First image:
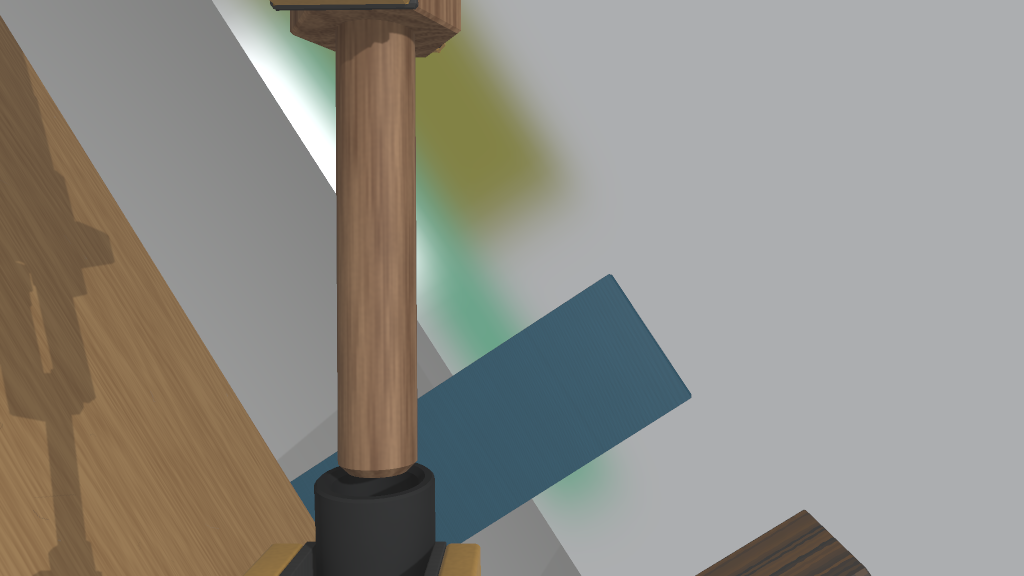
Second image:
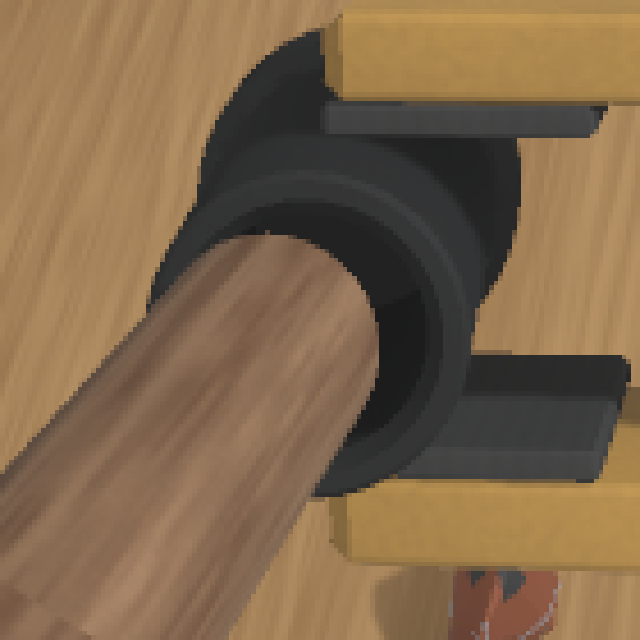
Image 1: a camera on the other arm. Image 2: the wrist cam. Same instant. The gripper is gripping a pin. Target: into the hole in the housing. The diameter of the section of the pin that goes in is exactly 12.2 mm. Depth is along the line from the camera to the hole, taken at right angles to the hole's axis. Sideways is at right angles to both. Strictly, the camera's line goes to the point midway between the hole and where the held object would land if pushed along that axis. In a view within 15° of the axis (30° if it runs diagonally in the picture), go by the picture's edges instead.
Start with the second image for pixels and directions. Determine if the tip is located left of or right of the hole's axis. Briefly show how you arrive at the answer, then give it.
Tip at (274, 338), hole at (306, 337)
Gap along the axis ≈ 0.6 mm
Pushed straight in, it lands at (275, 335)
Its miss has a component of 29.4 px left
Scale that way ≈ 18.24 px/mm
Offset = 29.4 / 18.24 = 1.6 mm
Answer: Left
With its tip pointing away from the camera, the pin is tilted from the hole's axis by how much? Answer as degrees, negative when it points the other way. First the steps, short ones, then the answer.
If it were straight, the pin would be seen about 16° from end-on
It's seen about 19° from end-on
Its tail end leans 19 - 16 = 3° farther from the camera, so its tip points closer to the camera
Answer: -3
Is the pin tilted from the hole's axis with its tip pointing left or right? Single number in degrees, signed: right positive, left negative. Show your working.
Tip at (274, 338)
30 mm back along its center line: (141, 518)
If it were straight, that would be at (202, 517)
The difference has a component of 56.2 px left
At about 21.99 px/mm, that's 56.2 / 21.99 = 2.6 mm
Its tail end leans asin(2.6 / 30) = 5° that way, so its tip points right
Answer: 5
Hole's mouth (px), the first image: (375, 477)
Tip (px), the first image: (378, 470)
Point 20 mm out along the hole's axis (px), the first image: (372, 348)
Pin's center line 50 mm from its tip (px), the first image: (376, 147)
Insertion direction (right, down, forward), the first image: [0.00, 1.00, 0.09]
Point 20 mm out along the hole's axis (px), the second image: (265, 448)
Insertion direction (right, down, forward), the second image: [0.04, -0.02, 1.00]
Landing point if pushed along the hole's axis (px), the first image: (378, 473)
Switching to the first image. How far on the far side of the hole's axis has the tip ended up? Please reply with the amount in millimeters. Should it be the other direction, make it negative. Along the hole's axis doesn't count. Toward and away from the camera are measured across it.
1.6
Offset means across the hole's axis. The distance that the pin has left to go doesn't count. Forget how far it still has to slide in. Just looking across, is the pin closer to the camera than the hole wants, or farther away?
farther away
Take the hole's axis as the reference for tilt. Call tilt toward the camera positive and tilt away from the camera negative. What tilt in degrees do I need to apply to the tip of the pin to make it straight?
-5°
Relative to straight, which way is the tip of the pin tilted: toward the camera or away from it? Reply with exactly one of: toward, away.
toward
